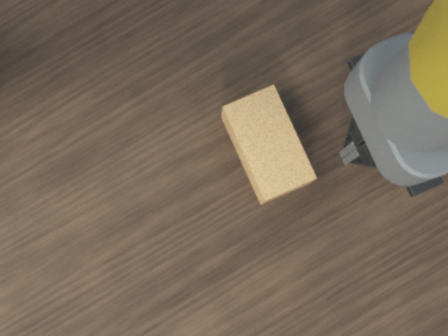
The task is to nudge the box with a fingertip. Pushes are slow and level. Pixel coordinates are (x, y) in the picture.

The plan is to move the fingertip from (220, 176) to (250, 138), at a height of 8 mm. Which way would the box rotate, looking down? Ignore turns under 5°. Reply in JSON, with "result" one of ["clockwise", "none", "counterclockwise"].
{"result": "clockwise"}
